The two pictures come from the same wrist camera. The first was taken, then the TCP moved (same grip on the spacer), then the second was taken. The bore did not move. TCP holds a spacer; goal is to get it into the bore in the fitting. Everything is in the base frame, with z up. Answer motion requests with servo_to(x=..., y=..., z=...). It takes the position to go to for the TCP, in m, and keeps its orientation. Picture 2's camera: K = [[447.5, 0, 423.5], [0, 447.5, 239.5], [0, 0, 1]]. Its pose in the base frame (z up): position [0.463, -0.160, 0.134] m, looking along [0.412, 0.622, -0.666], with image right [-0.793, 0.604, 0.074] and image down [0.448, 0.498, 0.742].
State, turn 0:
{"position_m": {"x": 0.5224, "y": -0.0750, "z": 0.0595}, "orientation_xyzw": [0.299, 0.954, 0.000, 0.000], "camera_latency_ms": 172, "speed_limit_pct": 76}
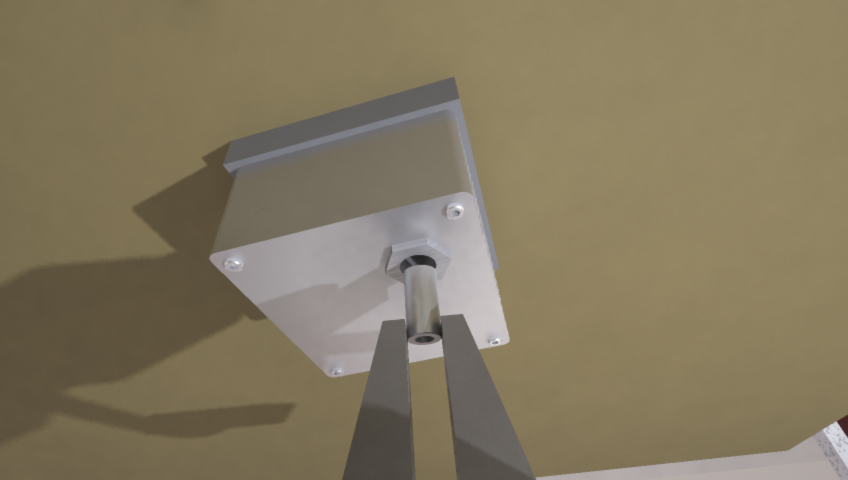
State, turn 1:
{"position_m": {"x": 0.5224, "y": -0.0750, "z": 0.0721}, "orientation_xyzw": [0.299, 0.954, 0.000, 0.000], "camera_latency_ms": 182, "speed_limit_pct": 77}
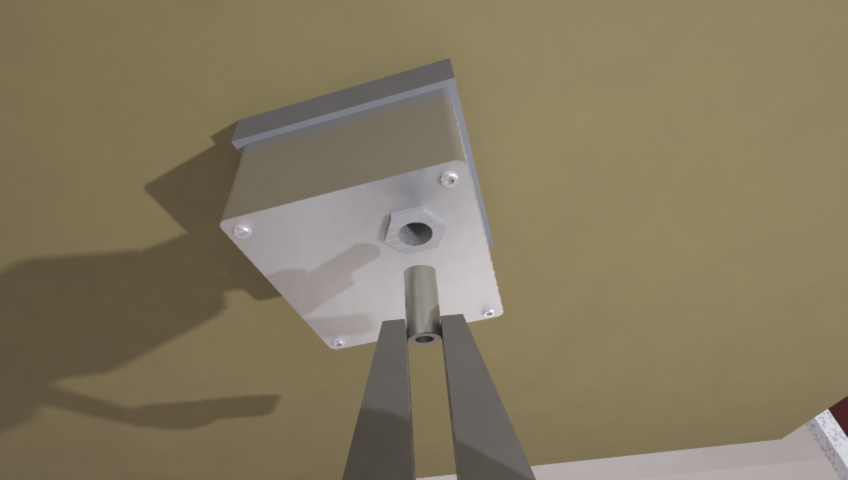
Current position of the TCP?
{"x": 0.5224, "y": -0.0750, "z": 0.0721}
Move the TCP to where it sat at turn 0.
servo_to(x=0.5224, y=-0.0750, z=0.0595)
